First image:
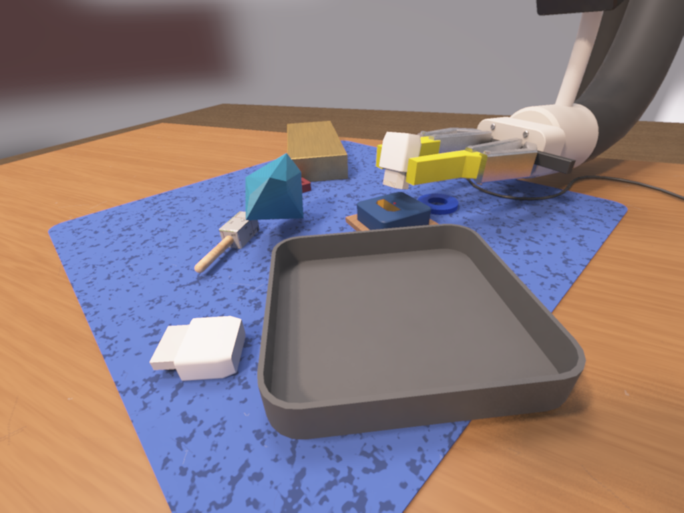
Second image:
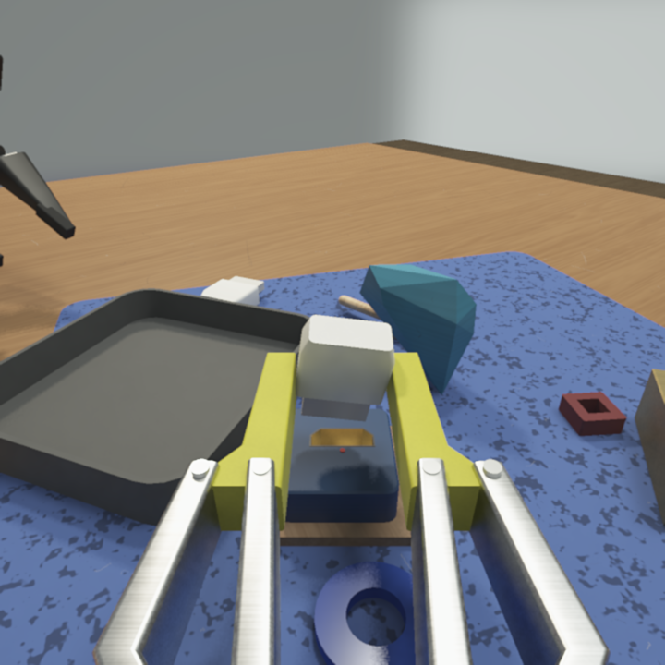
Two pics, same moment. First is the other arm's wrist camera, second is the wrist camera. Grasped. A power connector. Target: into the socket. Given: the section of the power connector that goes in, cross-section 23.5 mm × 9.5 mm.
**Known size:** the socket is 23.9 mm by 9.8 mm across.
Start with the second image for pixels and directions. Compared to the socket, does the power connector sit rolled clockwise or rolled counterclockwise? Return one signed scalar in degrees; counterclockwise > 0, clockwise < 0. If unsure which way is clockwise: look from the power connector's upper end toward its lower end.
0

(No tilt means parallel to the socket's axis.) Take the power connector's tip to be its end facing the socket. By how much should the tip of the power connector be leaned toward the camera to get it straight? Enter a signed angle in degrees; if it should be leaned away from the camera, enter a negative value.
14°

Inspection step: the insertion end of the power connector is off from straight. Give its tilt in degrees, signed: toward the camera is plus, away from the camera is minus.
-14°

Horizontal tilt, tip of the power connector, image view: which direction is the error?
Left

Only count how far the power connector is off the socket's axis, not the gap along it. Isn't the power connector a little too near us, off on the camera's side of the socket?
Yes

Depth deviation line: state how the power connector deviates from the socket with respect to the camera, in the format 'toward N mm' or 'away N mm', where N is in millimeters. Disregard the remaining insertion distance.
toward 4 mm

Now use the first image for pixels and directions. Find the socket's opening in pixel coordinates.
(386, 205)

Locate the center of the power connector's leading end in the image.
(393, 186)

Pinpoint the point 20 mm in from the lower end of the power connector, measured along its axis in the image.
(398, 160)

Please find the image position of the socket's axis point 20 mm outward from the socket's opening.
(387, 182)

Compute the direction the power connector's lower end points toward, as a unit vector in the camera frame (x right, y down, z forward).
[-0.12, 0.93, 0.34]

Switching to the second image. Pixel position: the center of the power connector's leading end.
(333, 408)

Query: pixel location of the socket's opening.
(342, 437)

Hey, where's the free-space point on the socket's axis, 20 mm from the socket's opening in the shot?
(342, 395)

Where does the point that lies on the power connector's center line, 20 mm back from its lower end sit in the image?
(341, 372)

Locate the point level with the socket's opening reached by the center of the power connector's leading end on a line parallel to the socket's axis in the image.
(333, 443)

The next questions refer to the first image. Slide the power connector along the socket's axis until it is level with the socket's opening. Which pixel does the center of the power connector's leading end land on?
(392, 206)
